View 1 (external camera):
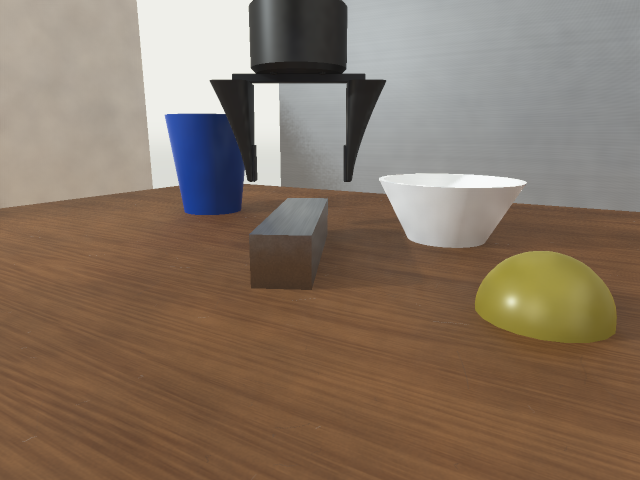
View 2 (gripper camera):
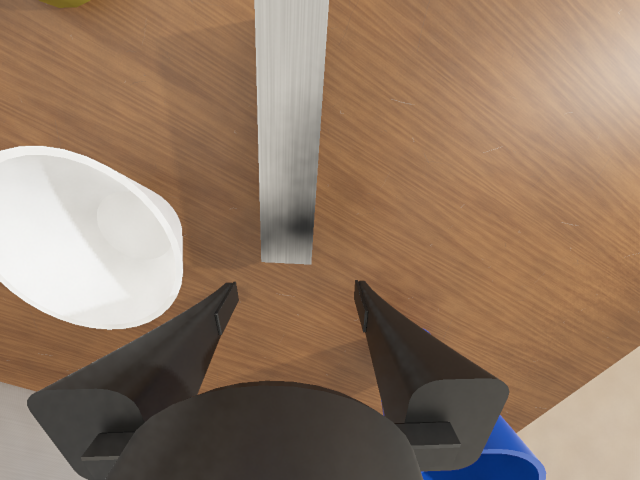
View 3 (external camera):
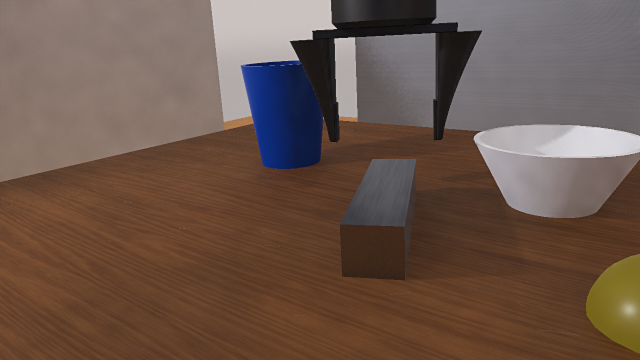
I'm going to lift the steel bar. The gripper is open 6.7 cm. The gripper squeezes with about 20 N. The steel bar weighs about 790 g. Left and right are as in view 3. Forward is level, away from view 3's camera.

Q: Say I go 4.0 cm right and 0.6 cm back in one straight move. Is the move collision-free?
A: No
